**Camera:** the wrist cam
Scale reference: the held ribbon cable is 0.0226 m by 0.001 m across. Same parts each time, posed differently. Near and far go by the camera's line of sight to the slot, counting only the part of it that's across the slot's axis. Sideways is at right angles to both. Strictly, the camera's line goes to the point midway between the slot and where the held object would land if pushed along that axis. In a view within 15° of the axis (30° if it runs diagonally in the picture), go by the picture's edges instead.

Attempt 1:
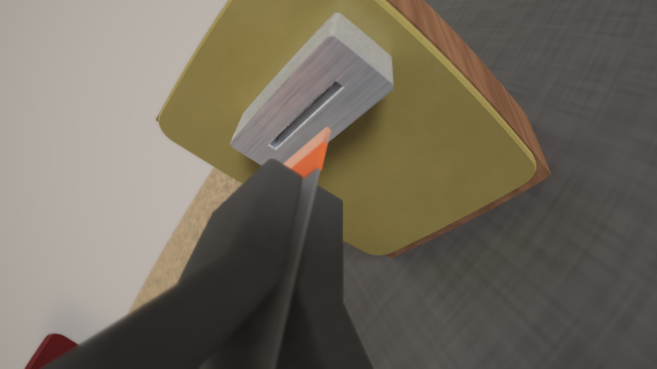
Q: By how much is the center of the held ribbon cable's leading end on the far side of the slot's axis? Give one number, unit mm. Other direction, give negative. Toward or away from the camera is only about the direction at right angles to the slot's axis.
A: 1.9

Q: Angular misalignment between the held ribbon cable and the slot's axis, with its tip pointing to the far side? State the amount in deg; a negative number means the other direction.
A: 1.0

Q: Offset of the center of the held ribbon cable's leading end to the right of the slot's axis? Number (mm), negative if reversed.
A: -0.1
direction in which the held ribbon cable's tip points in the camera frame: [0.14, -0.67, 0.73]

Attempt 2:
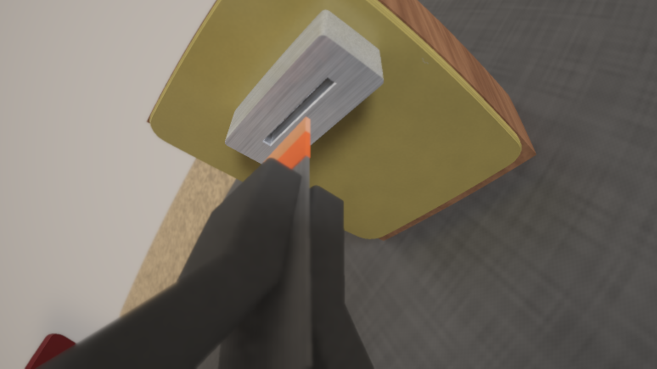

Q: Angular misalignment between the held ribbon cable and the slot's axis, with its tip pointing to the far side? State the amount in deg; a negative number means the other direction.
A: 6.1

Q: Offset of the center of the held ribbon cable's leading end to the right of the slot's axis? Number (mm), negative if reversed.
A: -3.3
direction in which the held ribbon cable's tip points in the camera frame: [-0.05, -0.67, 0.74]

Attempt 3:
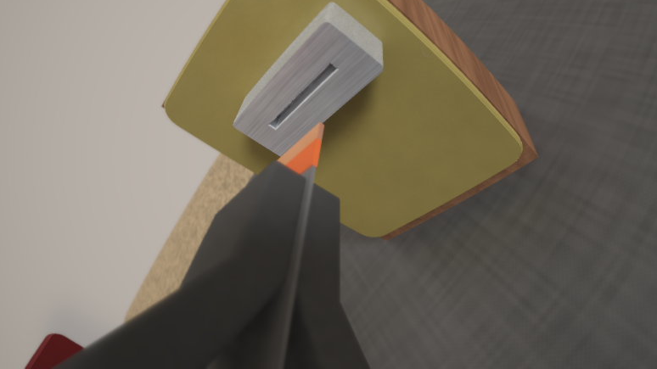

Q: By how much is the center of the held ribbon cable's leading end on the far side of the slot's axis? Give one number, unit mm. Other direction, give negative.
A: 0.0

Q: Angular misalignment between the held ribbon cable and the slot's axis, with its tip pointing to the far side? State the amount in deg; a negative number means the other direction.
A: 0.0

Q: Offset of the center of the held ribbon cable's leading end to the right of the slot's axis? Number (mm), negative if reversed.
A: 0.0
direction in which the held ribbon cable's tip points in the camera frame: [0.09, -0.70, 0.71]

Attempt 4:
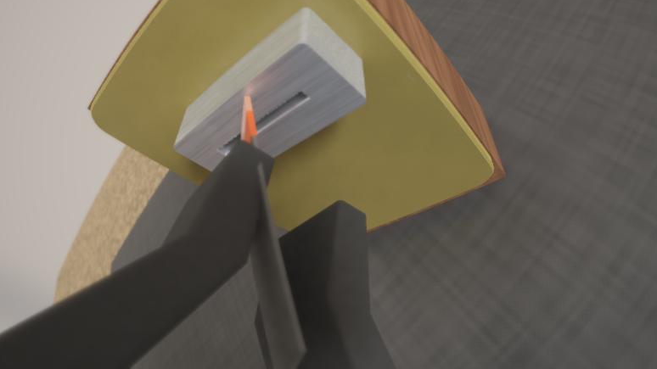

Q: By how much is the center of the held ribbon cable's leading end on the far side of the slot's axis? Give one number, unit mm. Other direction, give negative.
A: 3.9

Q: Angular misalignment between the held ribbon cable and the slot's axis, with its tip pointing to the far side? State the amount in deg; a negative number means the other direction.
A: 9.8

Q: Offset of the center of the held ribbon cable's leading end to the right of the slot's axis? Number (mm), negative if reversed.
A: -2.2
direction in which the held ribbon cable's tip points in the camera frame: [-0.28, -0.69, 0.67]

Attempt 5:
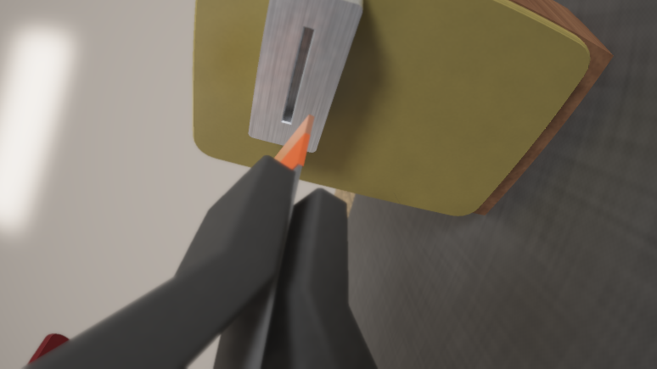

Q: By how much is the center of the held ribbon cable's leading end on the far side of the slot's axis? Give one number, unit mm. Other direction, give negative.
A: 6.8

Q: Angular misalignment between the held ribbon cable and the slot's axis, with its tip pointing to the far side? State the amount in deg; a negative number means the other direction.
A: -8.2
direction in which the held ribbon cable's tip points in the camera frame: [0.13, -0.79, 0.60]

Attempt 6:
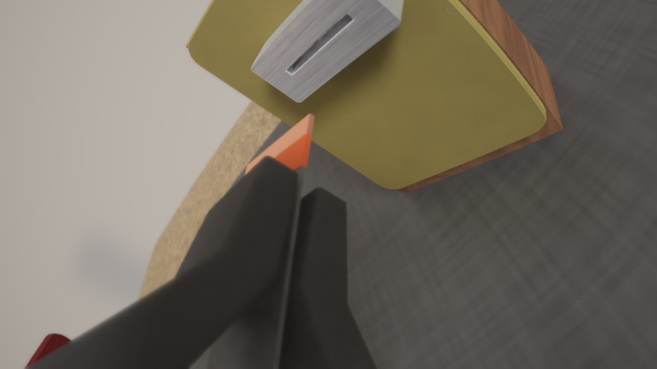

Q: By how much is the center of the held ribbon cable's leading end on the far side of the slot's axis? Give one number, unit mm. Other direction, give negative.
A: 2.5
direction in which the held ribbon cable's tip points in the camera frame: [0.09, -0.83, 0.56]

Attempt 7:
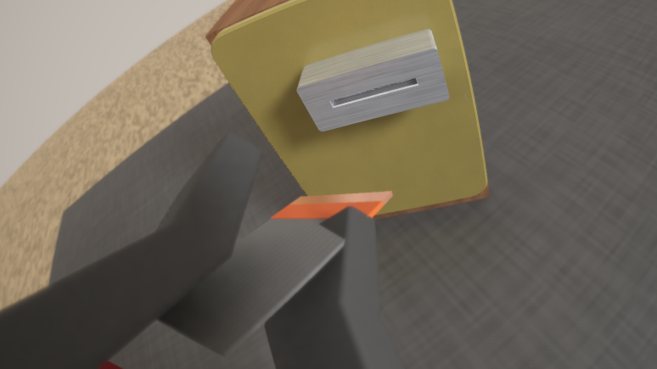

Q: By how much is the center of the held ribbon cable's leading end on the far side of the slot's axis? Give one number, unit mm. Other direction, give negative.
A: 2.4

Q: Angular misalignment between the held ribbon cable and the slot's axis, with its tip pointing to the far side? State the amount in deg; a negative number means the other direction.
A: 19.7

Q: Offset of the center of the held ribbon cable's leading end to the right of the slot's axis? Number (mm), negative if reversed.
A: -5.5
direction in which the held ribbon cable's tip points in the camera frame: [0.54, -0.35, 0.77]

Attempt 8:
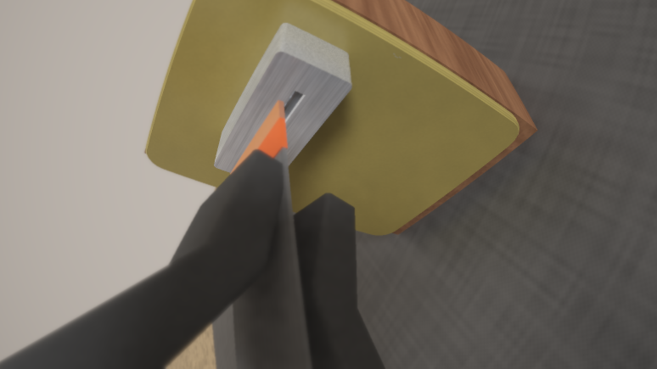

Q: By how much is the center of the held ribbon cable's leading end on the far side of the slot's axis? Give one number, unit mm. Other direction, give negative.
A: -6.2

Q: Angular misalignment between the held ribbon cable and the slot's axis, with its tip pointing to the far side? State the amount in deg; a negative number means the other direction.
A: -2.0

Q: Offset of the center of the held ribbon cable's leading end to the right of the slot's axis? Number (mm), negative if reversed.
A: -3.7
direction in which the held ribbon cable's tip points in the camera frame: [-0.15, -0.78, 0.60]
